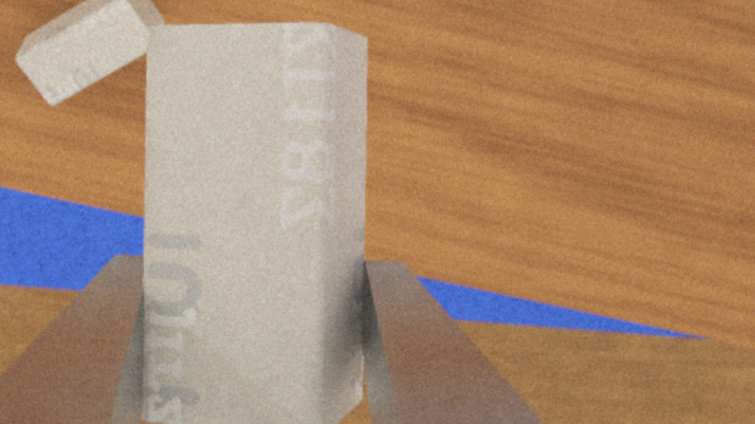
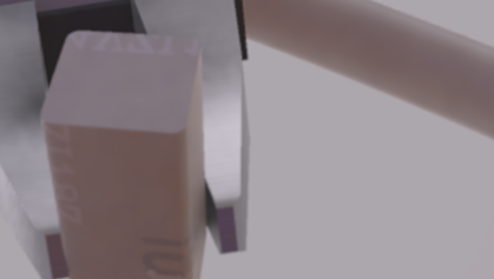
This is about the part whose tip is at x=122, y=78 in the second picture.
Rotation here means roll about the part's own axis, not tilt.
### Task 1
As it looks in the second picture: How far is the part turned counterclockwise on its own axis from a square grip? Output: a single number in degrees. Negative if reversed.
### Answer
-18.8
